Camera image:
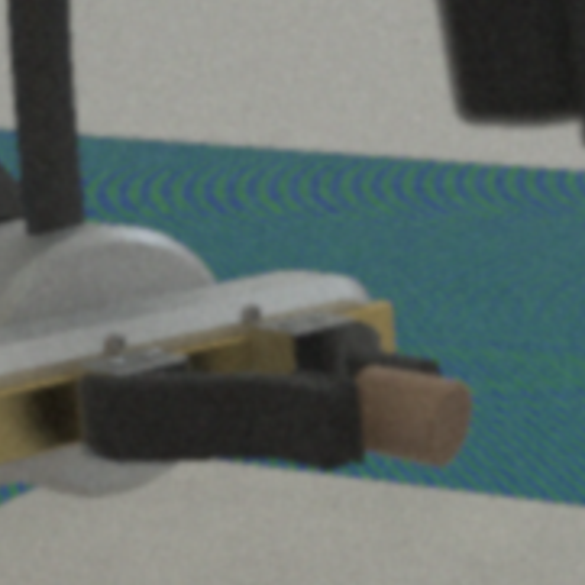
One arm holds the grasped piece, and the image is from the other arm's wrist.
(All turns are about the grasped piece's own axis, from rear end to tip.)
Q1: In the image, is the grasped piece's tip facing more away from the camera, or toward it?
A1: Toward

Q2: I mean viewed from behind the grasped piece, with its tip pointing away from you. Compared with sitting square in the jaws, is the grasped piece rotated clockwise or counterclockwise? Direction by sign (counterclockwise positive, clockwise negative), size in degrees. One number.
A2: 27
